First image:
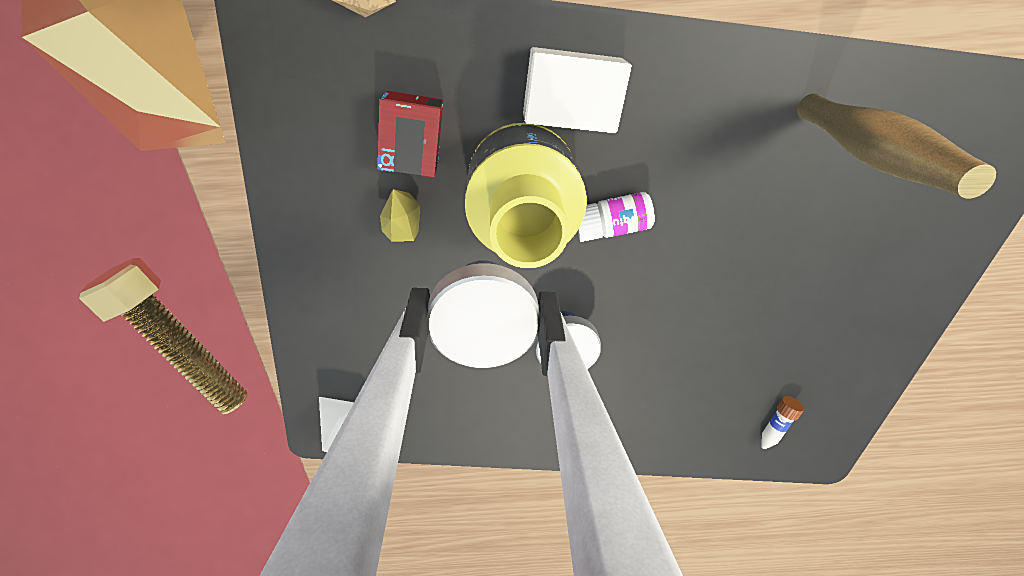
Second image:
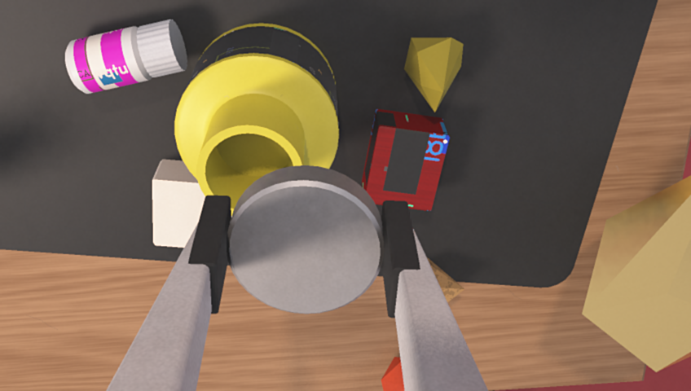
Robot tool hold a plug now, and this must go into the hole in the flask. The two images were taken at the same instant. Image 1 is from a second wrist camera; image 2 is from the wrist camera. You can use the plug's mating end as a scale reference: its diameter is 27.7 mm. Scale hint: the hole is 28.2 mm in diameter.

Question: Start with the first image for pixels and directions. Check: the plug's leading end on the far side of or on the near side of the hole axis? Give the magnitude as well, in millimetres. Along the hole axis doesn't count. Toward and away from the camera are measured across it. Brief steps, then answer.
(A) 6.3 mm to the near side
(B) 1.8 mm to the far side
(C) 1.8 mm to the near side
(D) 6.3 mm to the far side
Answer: The first image: leading end at (482, 284), hole at (529, 233)
The second image: leading end at (309, 200), hole at (250, 174)
Let g be the gap along the axis, d the offset away from the first image's camera, and s the offset to the right in the first image
s ≈ -19.6 mm
In the first image it looks 16.8 mm out along the axis: 0.44 g + 0.89 d + 0.09 s = 16.8
In the second image it looks 4.2 mm out along the axis: 0.47 g - 0.85 d + 0.22 s = 4.2
Solving: g = 29.5 mm, d = 6.3 mm
Answer: D
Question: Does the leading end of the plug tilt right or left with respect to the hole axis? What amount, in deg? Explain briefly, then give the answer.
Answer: Leading end at (482, 284)
20 mm back along its center line: (483, 315)
If it were straight, that would be at (481, 314)
The difference has a component of 1.9 px right
At about 2.87 px/mm, that's 1.9 / 2.87 = 0.7 mm
Its rear end leans asin(0.7 / 20) = 2° that way, so its leading end points left
Answer: left, 2 degrees
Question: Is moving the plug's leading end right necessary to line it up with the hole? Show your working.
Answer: Leading end at (482, 284), hole at (529, 233)
Gap along the axis ≈ 29.7 mm
Pushed straight in, it lands at (484, 248)
Its miss has a component of 45.9 px left
Scale that way ≈ 2.34 px/mm
Offset = 45.9 / 2.34 = 19.6 mm
Answer: yes
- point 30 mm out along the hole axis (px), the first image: (533, 268)
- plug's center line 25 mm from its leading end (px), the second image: (305, 249)
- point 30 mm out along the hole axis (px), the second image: (241, 223)
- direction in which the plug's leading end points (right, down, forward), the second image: [0.00, -0.48, 0.88]
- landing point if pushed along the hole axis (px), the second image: (310, 153)
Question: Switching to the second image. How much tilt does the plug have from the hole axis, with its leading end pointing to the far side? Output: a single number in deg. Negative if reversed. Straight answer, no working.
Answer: 0
